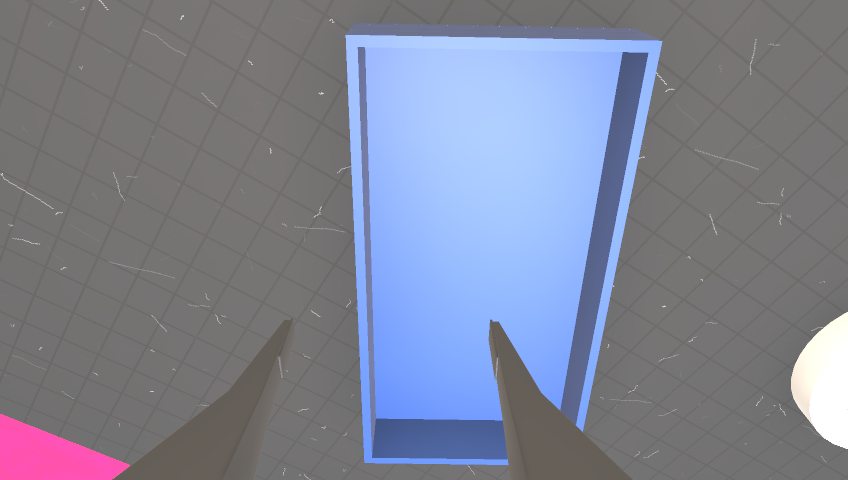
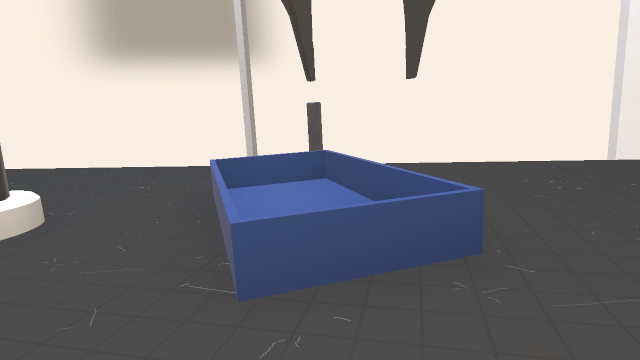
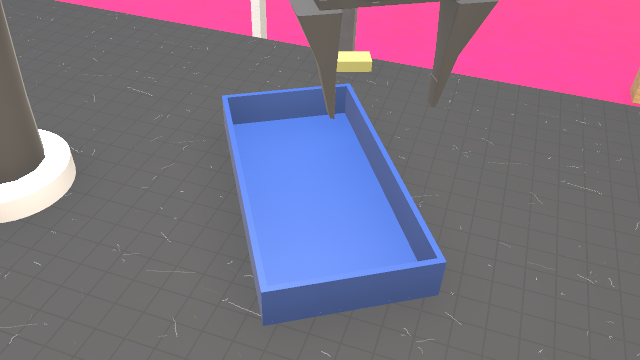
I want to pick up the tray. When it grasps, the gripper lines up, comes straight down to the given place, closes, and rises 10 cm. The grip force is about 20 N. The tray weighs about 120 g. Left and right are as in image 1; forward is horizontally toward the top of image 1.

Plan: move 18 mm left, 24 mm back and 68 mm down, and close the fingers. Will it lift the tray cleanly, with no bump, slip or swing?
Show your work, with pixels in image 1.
Open fingertips: (289, 279) and (431, 280)
Their height above the table: 16 mm
Way in: clear.
The fingers overlap it by 14 mm from their tips.
Width at the pads: 3 mm
Once gripped, the pads press on it head-on.
Weight: about 120 g
Center of mass: (479, 268), 52 mm horizontally from the middle of where it's gripped
The pads can hold that.
Answer: Yes

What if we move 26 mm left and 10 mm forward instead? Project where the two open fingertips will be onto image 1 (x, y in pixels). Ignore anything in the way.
(210, 302) and (410, 303)

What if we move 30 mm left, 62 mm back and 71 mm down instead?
(275, 342) and (406, 343)
